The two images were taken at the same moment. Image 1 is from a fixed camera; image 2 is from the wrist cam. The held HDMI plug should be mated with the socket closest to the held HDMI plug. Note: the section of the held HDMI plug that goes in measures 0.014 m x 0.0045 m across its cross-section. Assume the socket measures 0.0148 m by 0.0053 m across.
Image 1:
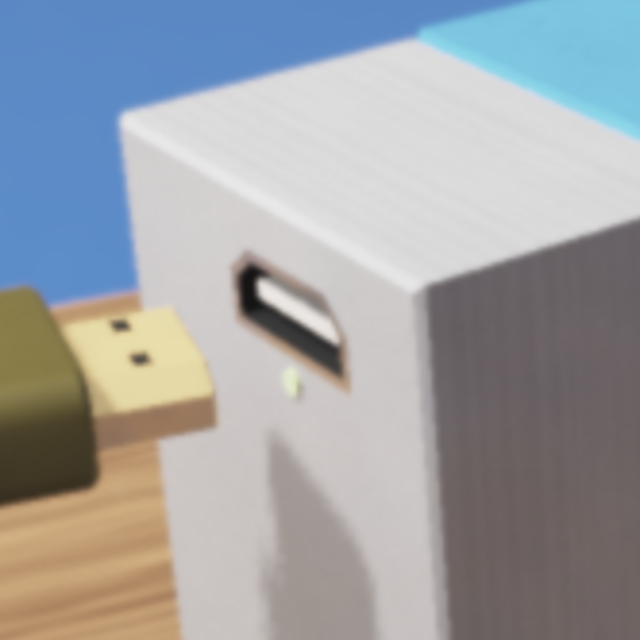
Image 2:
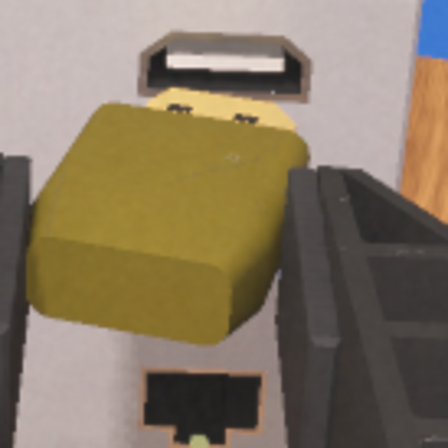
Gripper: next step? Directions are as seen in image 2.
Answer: Tilt the held HDMI plug's back end 14° right and 2° away from the camera, pivoting on its tip. Move the held HDMI plug 0.6 mm right and 1.3 mm towards the camera. Then slide it straight in.
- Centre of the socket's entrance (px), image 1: [288, 314]
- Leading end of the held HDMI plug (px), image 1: [192, 359]
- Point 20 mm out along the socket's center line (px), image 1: [36, 393]
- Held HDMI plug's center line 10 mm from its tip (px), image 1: [53, 385]
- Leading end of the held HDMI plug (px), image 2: [222, 115]
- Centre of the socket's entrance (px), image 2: [225, 66]
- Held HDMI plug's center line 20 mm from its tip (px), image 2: [168, 215]
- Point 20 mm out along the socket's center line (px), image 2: [231, 165]
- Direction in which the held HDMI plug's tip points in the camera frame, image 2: [0.26, -0.43, 0.86]
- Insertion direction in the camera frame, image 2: [0.01, -0.47, 0.88]
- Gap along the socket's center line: 7.8 mm
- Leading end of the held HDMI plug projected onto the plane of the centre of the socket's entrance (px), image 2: [219, 79]
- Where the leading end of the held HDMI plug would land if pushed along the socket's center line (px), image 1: [286, 330]
